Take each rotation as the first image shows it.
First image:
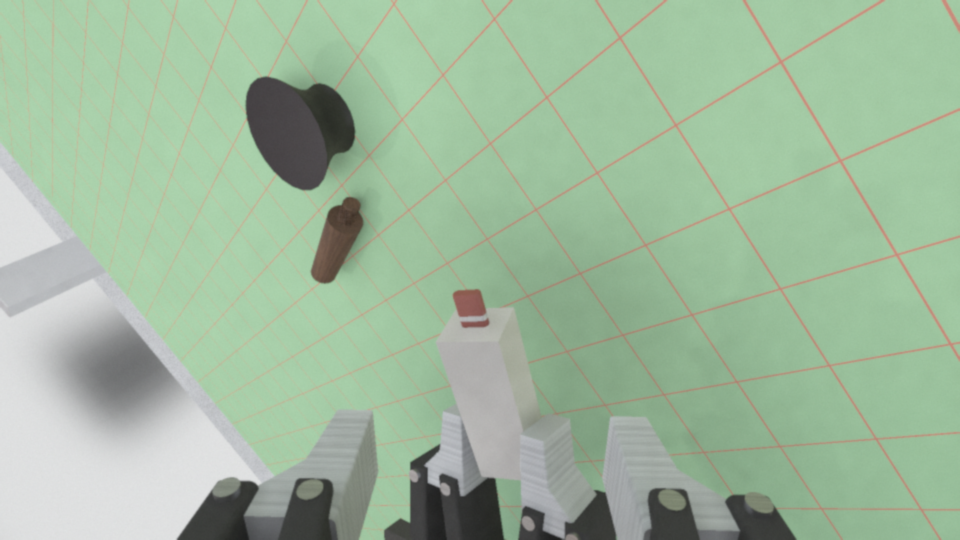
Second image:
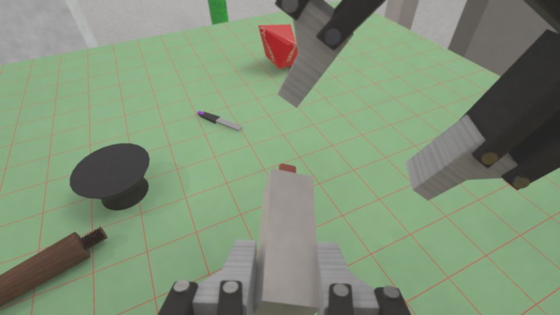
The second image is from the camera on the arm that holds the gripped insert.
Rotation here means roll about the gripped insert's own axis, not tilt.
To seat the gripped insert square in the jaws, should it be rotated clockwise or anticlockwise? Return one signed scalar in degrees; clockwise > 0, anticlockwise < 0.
+15
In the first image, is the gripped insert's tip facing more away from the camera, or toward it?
toward
